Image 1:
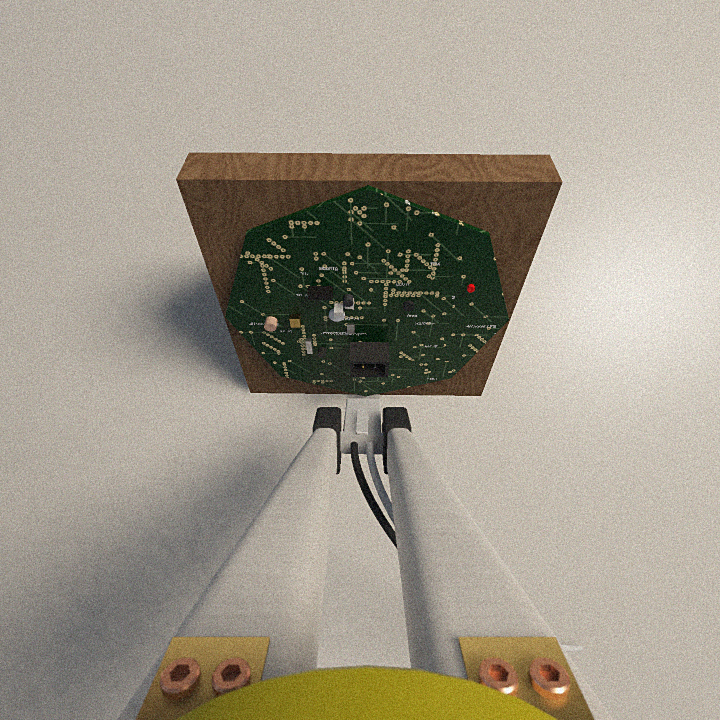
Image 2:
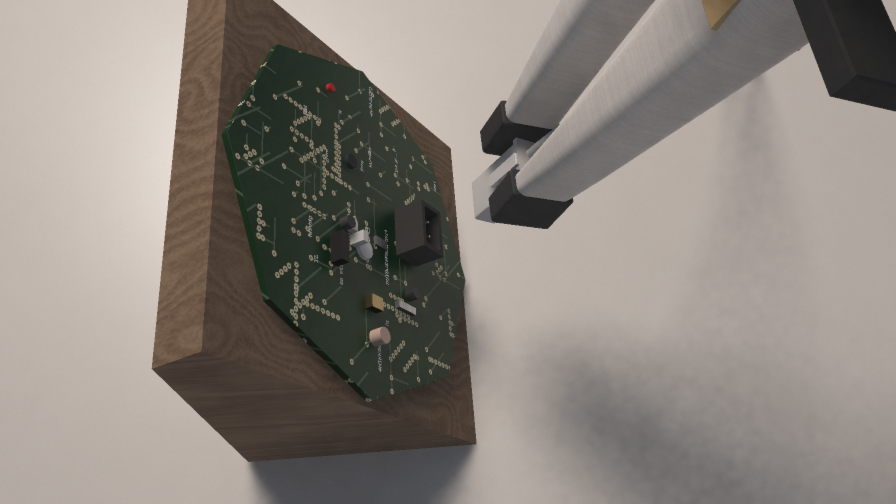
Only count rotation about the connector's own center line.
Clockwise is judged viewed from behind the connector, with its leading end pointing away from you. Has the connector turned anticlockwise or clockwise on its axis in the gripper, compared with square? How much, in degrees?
0°
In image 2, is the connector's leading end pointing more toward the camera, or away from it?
Away
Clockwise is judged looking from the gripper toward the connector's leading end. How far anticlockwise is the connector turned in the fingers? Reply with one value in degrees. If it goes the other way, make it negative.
0
